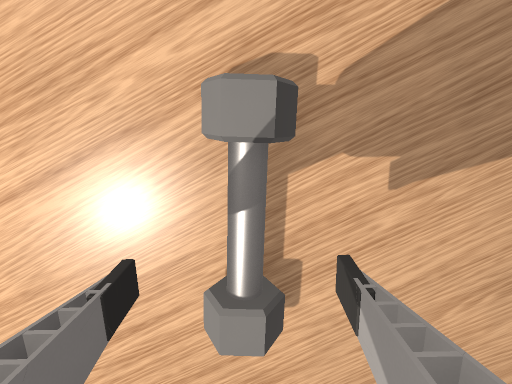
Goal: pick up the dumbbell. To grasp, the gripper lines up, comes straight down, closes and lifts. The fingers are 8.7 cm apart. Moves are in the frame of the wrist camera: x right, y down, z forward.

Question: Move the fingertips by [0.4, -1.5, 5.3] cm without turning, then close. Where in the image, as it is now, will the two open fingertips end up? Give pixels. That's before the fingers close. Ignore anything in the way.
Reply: [178, 228] and [319, 225]

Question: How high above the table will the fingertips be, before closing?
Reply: 3.0 cm

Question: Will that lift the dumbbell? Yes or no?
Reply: No

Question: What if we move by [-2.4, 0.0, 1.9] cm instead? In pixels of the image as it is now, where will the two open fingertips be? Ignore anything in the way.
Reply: [105, 266] and [278, 263]

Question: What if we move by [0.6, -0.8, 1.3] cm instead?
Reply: [160, 252] and [339, 248]
